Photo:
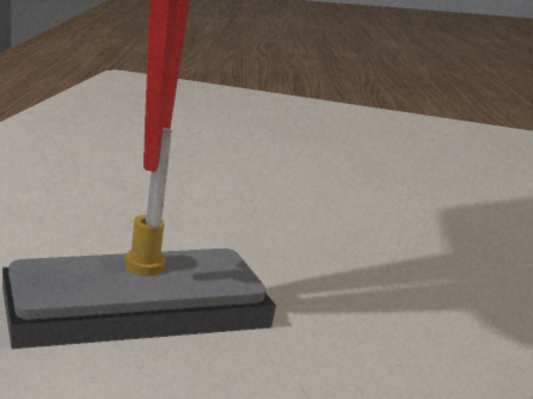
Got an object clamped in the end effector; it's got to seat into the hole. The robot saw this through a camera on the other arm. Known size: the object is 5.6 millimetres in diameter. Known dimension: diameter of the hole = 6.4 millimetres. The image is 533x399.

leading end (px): [153, 227]
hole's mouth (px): [149, 221]
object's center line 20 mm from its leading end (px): [158, 175]
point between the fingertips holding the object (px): [154, 165]
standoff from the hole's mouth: 3 mm
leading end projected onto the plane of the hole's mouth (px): [152, 235]

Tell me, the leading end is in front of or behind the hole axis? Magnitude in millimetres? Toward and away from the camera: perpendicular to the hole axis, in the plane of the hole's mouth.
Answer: in front, 12 mm

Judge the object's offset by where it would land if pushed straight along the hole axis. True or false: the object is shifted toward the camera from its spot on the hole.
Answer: True

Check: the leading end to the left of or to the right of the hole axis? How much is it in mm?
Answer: right, 2 mm

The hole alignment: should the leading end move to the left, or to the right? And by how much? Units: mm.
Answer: left, 2 mm

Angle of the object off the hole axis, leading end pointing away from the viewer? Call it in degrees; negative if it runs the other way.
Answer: 0
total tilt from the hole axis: 0 degrees
